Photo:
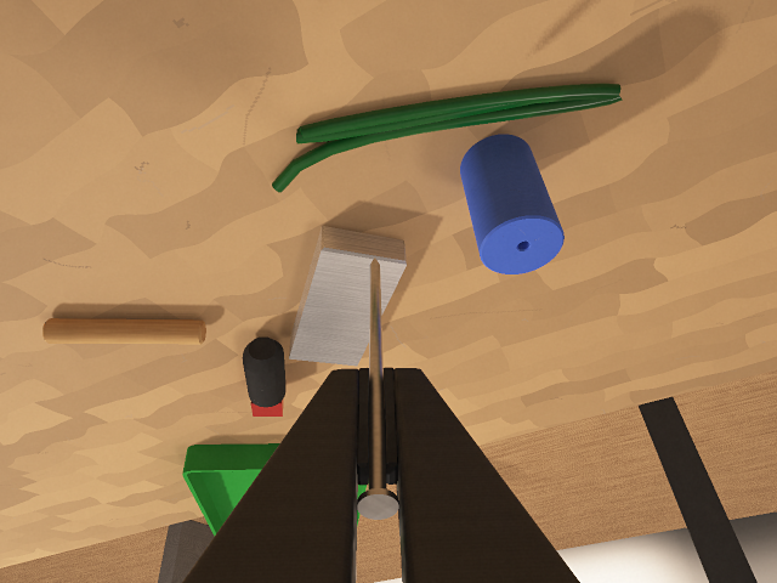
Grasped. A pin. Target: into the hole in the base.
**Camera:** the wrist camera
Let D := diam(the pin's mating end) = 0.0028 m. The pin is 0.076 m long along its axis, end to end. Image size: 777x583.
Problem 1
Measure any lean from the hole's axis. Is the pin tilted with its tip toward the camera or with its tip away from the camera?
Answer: It's tilted 17.9° with its tip away from the camera.

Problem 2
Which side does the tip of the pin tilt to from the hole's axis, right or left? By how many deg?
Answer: 2.1° left

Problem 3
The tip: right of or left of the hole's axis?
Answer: Left
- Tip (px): (374, 258)
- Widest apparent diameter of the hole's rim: 13 px
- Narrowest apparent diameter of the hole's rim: 8 px
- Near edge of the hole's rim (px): (523, 242)
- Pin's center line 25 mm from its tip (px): (375, 311)
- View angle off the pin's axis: 29.1°
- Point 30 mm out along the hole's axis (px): (552, 336)
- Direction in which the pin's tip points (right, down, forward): [-0.03, -0.54, 0.84]
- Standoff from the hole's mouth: 1 mm
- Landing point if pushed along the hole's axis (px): (374, 255)
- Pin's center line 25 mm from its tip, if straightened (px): (379, 334)
